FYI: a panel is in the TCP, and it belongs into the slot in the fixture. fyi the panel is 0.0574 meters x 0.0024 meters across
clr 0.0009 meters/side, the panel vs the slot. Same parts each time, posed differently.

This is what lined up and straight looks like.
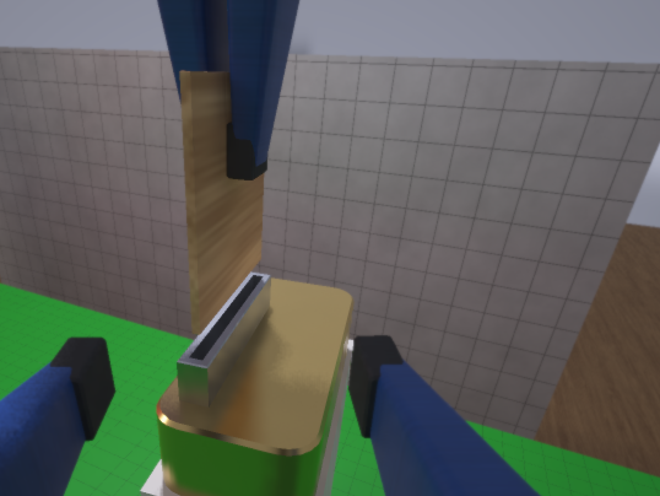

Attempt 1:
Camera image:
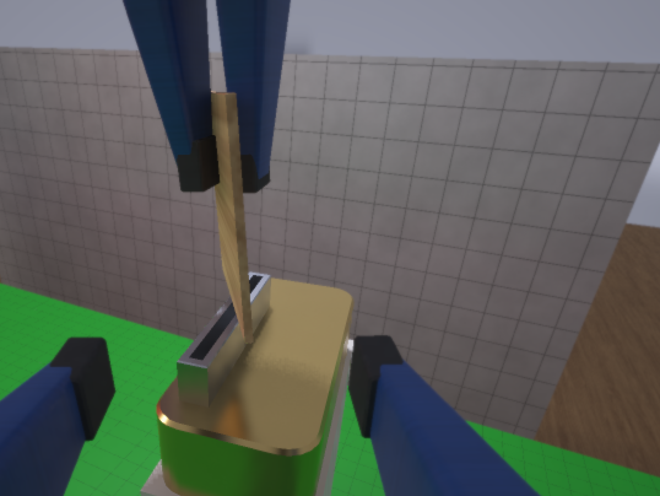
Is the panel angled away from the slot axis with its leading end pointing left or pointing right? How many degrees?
5° right
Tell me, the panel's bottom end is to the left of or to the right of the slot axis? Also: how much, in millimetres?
1.0 mm right
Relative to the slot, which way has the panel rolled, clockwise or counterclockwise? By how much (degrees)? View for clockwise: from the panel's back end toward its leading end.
28° counterclockwise
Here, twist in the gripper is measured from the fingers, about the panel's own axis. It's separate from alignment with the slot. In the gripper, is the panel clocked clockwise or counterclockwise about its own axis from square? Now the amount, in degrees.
28° counterclockwise
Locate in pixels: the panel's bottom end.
(235, 299)

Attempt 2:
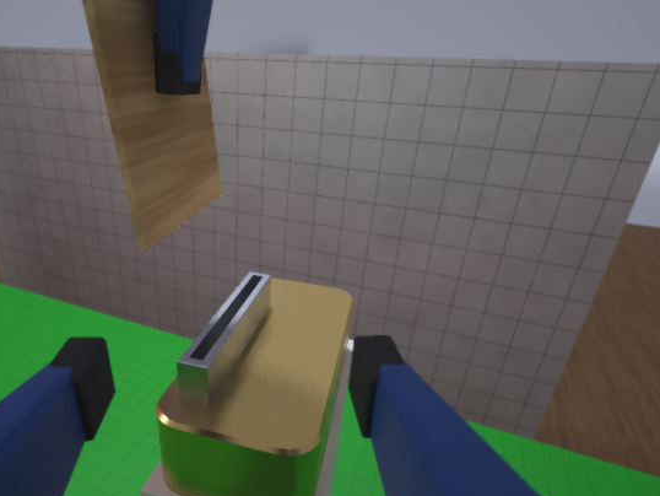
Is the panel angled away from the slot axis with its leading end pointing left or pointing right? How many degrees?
7° right
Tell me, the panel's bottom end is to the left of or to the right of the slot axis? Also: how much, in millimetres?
14.2 mm left
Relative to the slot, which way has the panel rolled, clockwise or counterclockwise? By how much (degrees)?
0°
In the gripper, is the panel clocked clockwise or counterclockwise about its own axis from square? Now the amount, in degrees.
0°
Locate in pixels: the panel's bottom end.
(187, 217)

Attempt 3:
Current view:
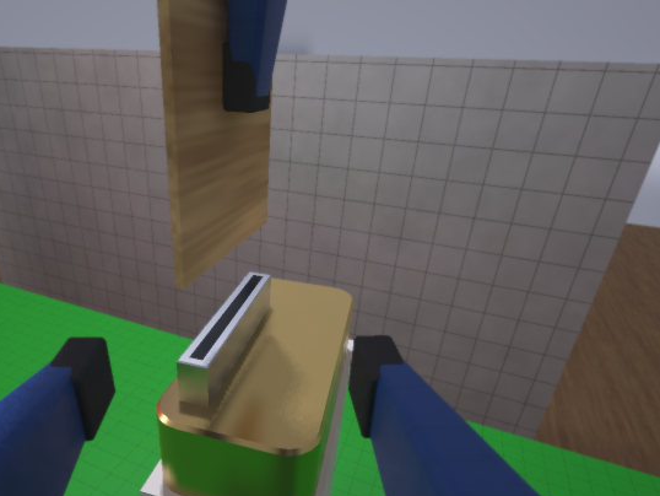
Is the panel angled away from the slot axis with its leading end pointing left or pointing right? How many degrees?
0°
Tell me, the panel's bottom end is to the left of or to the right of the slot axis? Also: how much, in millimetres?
0.9 mm left
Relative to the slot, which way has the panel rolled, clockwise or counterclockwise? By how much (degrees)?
4° clockwise
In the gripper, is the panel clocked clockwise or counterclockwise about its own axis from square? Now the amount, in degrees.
4° clockwise
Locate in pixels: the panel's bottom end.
(229, 249)

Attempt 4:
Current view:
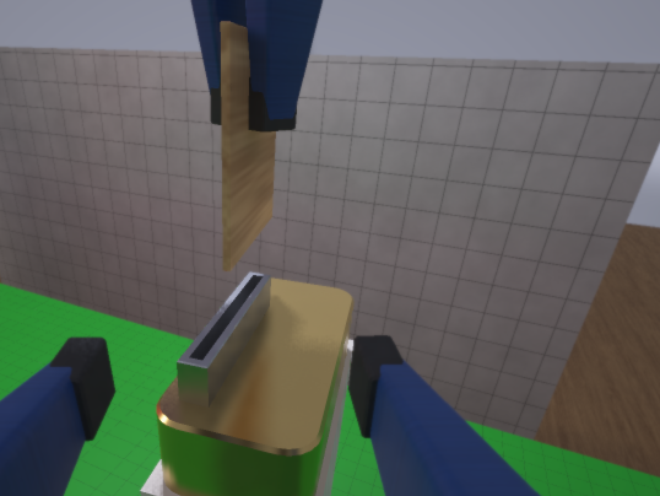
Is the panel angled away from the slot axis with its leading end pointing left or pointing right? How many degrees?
0°
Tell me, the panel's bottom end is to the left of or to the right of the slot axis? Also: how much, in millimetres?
6.2 mm right
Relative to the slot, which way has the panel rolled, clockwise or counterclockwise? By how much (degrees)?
3° counterclockwise
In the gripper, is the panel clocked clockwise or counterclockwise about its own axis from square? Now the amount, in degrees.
31° counterclockwise
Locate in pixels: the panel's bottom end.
(251, 239)

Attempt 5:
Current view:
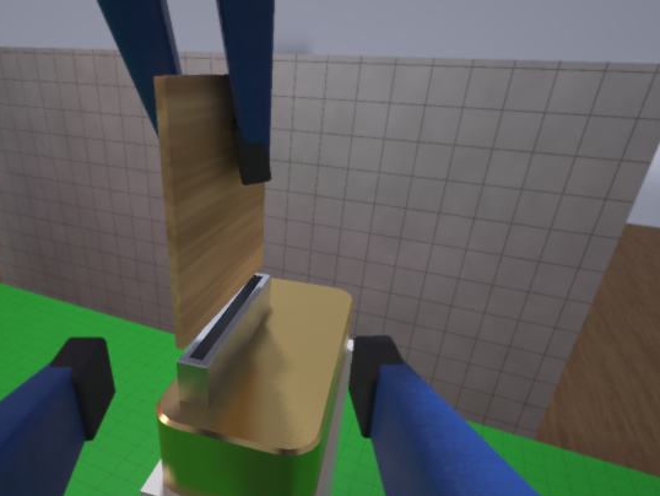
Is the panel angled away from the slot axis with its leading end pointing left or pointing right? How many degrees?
0°
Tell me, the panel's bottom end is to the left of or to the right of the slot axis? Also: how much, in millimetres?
1.9 mm left
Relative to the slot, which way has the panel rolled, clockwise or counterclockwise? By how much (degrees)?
4° clockwise
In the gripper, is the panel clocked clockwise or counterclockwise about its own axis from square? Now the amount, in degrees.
27° clockwise
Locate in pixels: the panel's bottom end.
(226, 300)

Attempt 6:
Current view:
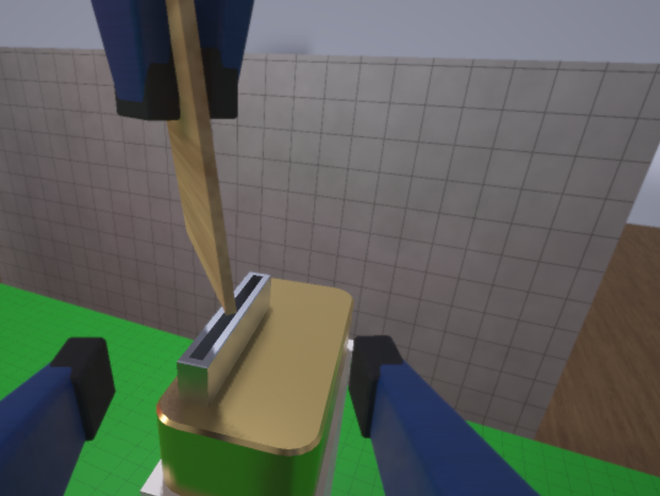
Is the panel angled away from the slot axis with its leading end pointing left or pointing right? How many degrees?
7° right
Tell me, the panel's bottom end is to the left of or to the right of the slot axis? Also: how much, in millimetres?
7.6 mm left
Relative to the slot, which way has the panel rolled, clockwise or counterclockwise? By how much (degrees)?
34° counterclockwise
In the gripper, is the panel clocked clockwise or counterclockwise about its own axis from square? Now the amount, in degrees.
26° clockwise
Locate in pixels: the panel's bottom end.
(206, 265)

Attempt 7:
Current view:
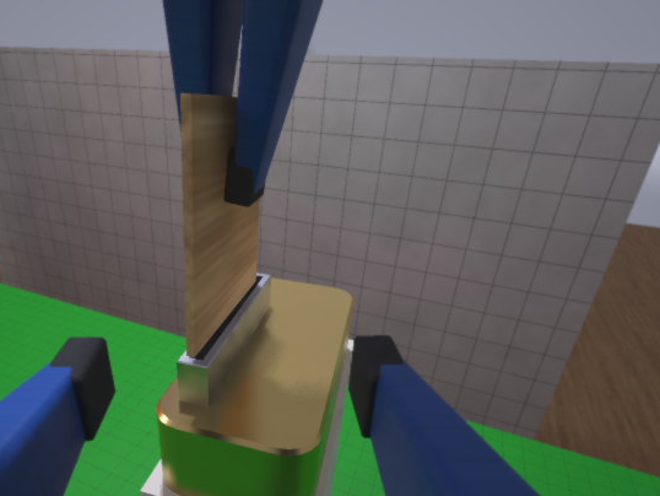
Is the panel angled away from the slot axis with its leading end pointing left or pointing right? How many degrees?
1° left
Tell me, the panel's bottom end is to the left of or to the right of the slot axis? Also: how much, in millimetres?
1.7 mm left
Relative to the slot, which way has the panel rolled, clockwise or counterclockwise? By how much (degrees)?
1° counterclockwise
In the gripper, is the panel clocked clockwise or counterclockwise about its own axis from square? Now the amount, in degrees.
0°
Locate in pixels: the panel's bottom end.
(227, 312)
